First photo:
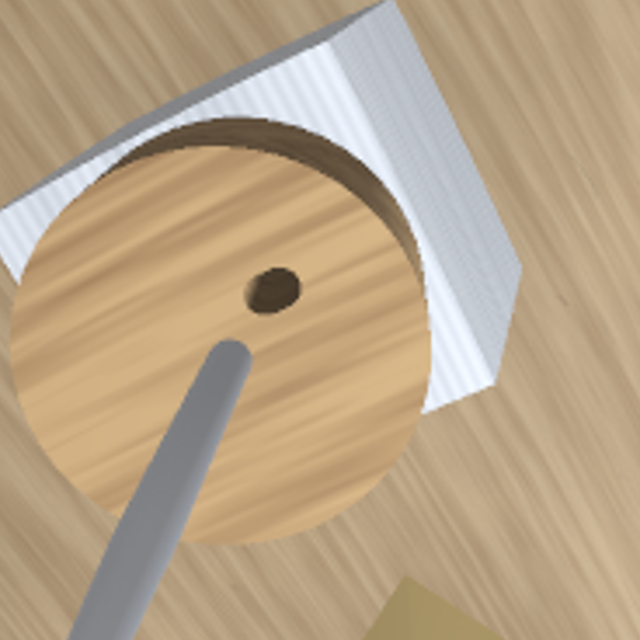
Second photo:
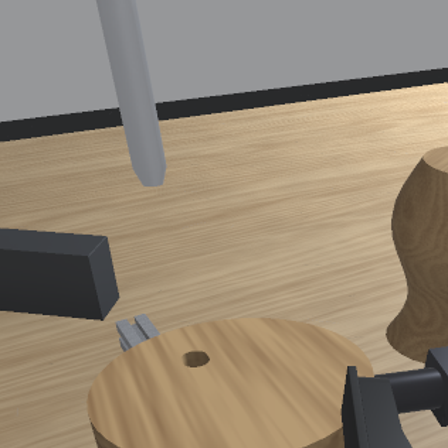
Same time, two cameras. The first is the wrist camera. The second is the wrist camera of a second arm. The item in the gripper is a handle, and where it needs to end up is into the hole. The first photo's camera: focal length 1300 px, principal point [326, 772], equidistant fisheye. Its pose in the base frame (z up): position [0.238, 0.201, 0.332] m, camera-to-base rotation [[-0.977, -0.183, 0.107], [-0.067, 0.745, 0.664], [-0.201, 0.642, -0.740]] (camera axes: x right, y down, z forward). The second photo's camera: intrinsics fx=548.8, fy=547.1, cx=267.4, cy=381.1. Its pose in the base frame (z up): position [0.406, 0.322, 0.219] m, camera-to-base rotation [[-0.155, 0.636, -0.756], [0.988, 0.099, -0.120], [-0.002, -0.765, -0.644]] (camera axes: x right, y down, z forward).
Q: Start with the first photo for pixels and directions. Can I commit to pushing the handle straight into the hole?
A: Not yet. Tilt the handle's back end 2.1° right, pivoting on its leading end. Twist it 34.2° clockwise, as seen from its back end. Move the handle 2.9 mm right and 2.3 mm away from the camera. Then push it straight in.
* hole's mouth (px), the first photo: [272, 291]
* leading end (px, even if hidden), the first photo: [229, 360]
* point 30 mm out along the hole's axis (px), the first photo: [256, 342]
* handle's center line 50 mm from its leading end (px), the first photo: [163, 498]
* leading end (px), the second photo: [153, 184]
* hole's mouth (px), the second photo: [195, 358]
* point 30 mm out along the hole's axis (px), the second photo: [179, 257]
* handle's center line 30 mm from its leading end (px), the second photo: [123, 37]
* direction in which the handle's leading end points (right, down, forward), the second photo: [0.10, 0.84, 0.53]
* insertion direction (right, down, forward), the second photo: [0.07, 0.86, 0.50]
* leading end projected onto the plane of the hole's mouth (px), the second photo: [183, 362]
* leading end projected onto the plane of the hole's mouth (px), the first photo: [259, 274]
